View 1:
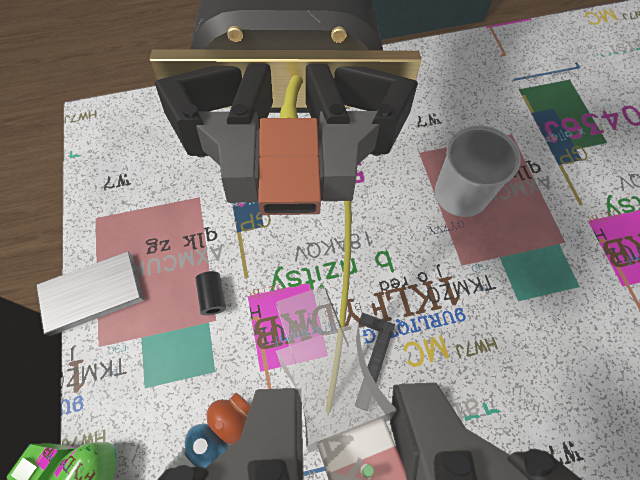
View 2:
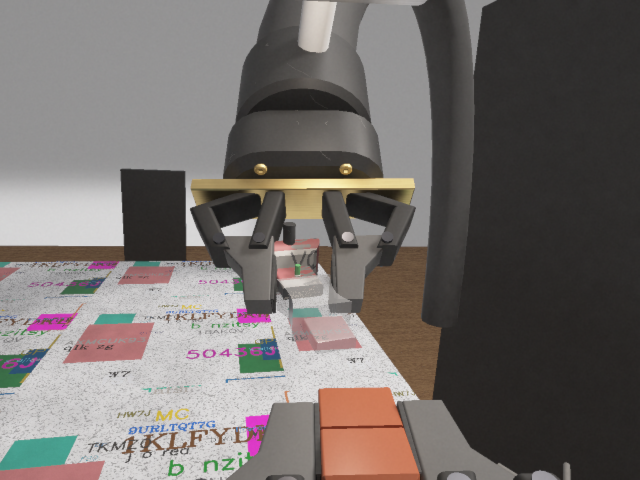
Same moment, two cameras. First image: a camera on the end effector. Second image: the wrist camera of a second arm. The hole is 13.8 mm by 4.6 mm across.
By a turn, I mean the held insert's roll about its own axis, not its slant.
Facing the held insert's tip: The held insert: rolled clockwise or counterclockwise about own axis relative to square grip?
clockwise
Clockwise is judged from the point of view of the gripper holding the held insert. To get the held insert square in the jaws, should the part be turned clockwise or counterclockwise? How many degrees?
clockwise, 3°
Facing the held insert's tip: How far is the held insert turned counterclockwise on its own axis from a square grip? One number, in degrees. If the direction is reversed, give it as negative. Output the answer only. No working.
-3
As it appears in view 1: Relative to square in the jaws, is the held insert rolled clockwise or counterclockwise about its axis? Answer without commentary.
counterclockwise
